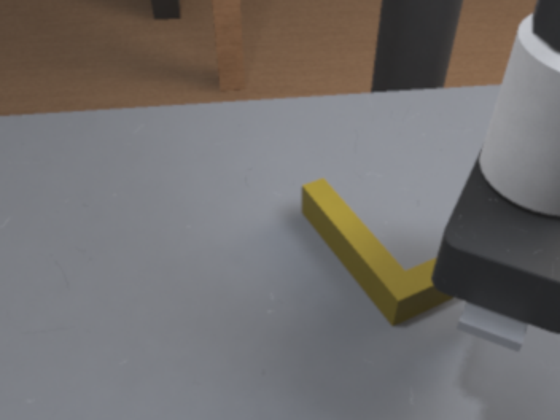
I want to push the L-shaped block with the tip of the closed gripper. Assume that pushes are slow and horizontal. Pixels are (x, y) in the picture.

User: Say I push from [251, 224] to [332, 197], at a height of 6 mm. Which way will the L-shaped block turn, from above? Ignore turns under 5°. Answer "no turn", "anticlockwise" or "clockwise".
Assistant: clockwise
